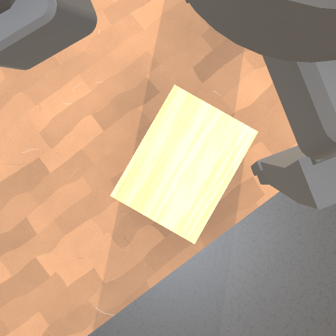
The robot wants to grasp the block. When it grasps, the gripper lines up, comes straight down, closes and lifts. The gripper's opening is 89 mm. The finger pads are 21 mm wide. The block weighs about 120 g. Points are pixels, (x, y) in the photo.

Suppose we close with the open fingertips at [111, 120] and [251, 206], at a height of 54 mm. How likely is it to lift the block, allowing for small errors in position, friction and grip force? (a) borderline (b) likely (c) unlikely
a
